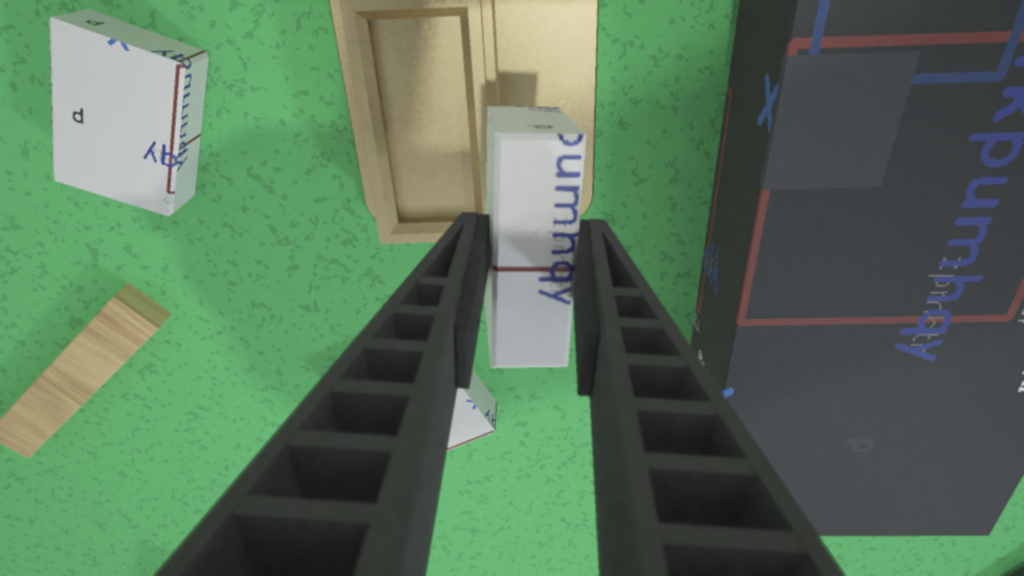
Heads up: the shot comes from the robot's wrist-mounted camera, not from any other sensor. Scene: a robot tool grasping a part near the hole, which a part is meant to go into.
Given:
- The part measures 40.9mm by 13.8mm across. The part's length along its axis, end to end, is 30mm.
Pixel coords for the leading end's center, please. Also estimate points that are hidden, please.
(519, 208)

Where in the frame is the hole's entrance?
(424, 131)

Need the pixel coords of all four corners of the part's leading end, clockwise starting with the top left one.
(491, 109), (553, 110), (543, 294), (488, 294)

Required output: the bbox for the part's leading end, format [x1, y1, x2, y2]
[488, 109, 553, 294]

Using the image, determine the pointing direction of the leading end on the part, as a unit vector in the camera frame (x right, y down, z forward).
[-0.08, -0.41, 0.91]

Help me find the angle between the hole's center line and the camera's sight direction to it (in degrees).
19

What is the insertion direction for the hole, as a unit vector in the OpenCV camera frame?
[0.02, -0.52, 0.86]

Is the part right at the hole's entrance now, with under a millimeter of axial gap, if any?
No

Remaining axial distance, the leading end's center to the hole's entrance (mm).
18.8 mm

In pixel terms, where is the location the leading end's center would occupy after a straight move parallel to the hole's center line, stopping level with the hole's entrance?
(520, 175)

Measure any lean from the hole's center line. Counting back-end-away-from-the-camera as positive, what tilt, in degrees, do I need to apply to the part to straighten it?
8 degrees

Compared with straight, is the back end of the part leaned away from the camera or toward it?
Toward the camera

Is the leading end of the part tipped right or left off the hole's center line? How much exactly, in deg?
4° left

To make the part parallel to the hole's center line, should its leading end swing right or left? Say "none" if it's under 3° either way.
Right

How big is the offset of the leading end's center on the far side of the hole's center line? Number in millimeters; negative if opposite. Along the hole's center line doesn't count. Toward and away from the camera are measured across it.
+4.6

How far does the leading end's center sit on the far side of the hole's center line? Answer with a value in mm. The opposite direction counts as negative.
+4.6

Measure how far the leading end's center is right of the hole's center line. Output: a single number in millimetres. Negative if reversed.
+23.2

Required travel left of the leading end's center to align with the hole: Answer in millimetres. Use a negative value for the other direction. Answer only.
+23.2

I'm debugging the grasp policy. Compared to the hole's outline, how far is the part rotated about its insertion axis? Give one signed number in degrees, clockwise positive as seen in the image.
4°

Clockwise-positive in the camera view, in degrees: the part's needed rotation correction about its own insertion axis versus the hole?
-4°
